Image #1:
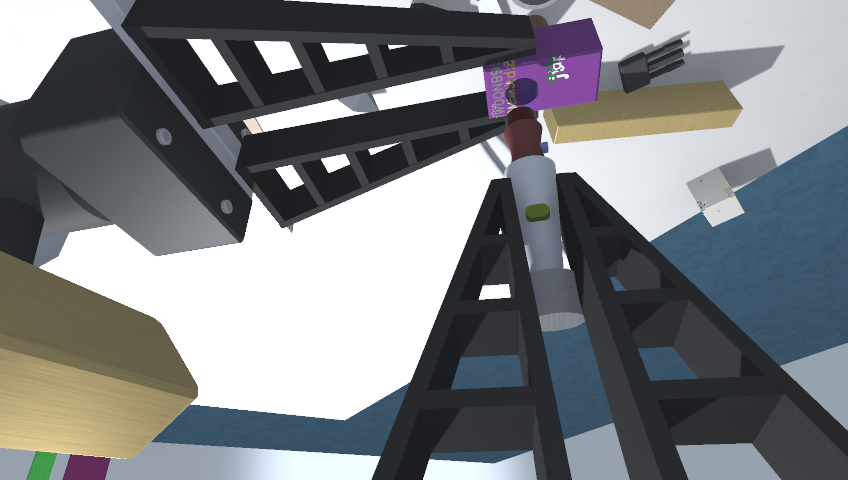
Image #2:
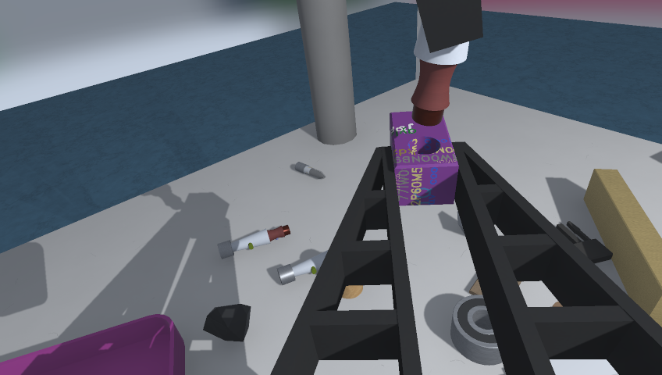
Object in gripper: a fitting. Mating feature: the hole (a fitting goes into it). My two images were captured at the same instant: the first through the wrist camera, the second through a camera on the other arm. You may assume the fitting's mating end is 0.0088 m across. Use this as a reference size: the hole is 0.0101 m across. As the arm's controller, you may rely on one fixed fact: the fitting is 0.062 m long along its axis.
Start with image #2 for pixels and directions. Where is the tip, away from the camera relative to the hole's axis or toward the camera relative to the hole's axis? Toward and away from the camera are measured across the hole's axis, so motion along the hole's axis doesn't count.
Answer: Toward
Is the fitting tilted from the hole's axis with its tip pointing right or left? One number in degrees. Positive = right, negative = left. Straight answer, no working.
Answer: -7
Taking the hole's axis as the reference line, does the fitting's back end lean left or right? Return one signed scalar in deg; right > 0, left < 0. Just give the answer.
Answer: +7
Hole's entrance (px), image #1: [522, 92]
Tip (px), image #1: [520, 116]
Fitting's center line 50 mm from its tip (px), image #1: [547, 275]
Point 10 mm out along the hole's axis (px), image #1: [526, 114]
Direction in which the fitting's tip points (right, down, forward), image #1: [-0.04, -0.88, 0.47]
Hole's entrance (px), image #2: [424, 145]
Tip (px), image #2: [426, 118]
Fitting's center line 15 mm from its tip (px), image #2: [436, 69]
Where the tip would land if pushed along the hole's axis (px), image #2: [424, 148]
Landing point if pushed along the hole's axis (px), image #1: [515, 93]
